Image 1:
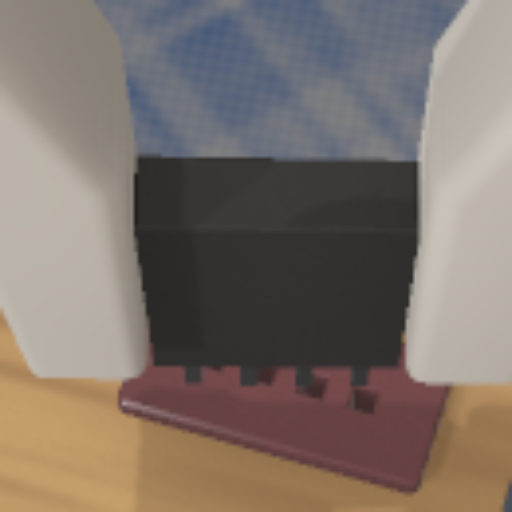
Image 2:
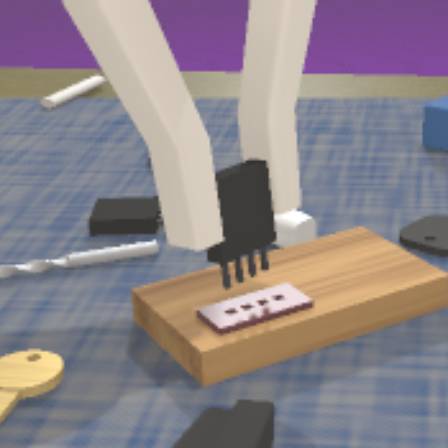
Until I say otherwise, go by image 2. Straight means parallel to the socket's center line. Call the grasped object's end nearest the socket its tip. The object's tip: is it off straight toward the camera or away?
Toward, by 4°.

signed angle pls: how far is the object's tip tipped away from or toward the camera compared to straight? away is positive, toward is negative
-4°

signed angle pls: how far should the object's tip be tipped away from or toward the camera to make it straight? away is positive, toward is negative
+4°

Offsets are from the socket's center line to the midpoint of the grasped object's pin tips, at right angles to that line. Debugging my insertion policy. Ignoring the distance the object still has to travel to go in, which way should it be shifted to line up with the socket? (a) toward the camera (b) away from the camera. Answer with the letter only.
a

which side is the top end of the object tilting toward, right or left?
left

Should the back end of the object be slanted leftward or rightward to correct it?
It should be slanted rightward.

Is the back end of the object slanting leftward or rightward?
It slants leftward.

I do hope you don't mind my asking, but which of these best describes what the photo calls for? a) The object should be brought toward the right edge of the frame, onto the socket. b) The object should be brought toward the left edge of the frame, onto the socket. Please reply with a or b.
a

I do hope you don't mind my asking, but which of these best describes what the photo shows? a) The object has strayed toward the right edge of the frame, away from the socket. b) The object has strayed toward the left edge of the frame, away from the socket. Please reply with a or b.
b

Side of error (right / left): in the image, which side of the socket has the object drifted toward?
Left

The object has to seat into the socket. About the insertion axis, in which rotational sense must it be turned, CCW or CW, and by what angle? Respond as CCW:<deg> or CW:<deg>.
CW:17

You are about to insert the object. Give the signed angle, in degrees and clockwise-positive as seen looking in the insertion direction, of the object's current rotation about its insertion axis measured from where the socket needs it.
-17°

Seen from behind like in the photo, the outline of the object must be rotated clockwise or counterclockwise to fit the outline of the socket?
clockwise
